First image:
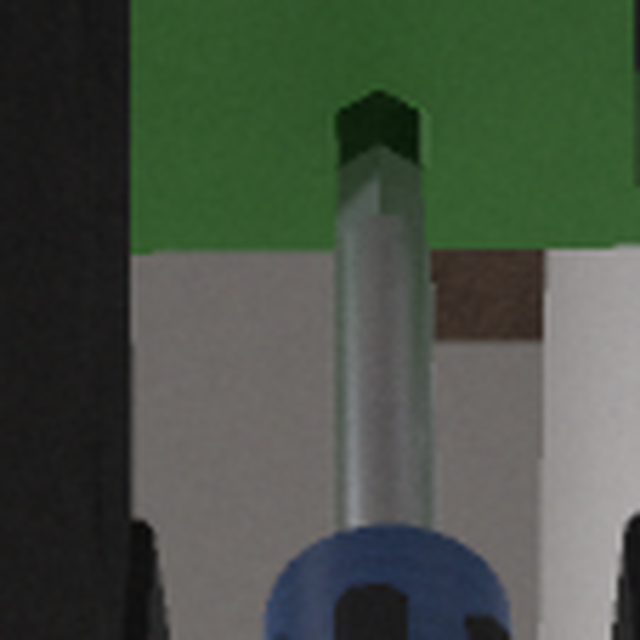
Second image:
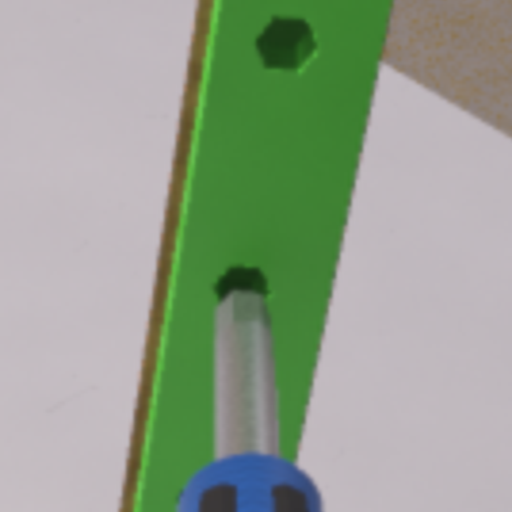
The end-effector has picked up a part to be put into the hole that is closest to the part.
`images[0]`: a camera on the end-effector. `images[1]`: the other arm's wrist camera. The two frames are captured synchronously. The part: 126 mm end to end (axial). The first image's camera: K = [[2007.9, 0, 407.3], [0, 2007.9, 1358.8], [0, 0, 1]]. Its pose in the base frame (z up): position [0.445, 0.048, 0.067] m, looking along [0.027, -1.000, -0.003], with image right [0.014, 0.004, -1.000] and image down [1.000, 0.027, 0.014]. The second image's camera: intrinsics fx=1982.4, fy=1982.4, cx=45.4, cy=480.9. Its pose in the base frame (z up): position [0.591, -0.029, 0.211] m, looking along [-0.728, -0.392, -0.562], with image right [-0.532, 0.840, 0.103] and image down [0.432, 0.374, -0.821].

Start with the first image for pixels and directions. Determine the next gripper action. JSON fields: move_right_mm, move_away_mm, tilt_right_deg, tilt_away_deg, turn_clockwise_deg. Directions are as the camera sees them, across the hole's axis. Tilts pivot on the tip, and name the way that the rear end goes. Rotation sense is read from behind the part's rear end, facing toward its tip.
{"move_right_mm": 0.0, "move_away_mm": 0.0, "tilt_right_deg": 0, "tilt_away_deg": 0, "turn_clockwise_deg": 0}
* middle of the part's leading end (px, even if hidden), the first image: (380, 189)
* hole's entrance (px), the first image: (379, 140)
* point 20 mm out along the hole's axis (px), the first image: (381, 287)
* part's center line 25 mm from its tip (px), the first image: (383, 379)
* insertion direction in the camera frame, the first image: [-0.01, -0.89, 0.45]
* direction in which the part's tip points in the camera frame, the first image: [-0.02, -0.89, 0.46]
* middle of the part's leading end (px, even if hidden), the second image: (243, 311)
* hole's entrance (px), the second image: (242, 290)
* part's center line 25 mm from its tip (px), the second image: (246, 399)
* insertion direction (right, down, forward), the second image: [0.07, -0.56, 0.83]
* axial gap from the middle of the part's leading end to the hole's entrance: 7 mm
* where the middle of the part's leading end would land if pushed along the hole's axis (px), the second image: (242, 290)
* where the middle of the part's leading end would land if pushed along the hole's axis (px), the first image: (379, 140)
